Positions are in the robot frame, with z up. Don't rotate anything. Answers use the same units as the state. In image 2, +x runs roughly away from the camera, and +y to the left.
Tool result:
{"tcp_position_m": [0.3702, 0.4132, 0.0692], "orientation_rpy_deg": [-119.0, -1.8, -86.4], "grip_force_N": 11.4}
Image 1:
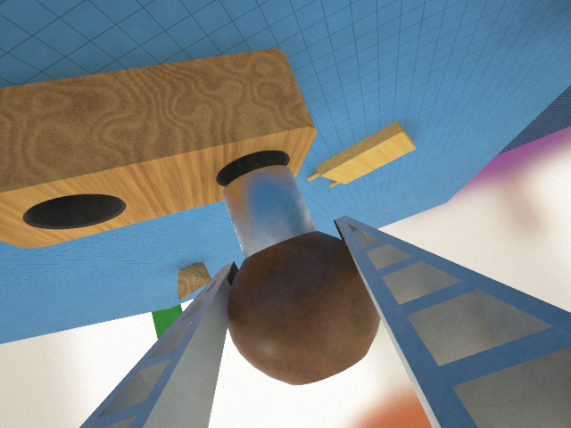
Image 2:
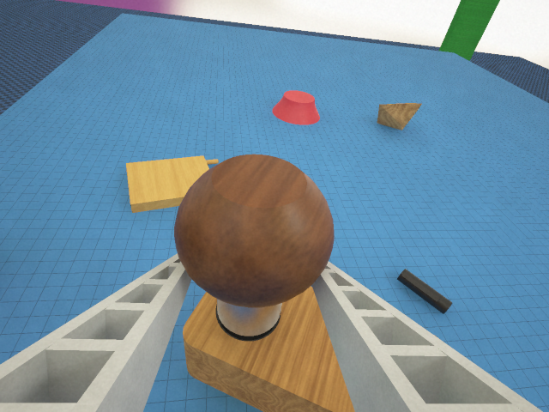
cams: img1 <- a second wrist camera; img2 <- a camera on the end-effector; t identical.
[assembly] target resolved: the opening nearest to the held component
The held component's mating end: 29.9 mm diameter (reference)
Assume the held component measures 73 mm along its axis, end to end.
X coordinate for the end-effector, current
0.3702 m

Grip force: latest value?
11.4 N

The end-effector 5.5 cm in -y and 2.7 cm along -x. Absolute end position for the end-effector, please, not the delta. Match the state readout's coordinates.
[0.3432, 0.3582, 0.0692]

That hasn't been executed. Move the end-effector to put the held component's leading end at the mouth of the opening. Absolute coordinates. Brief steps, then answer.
Now at [0.3702, 0.4132, 0.0692]
Move by [0.0032, 0.0000, -0.0068]
x: 0.3702 + 0.0032 = 0.3734
y: 0.4132 + 0.0000 = 0.4132
z: 0.0692 - 0.0068 = 0.0624
Final answer: [0.3734, 0.4132, 0.0624]
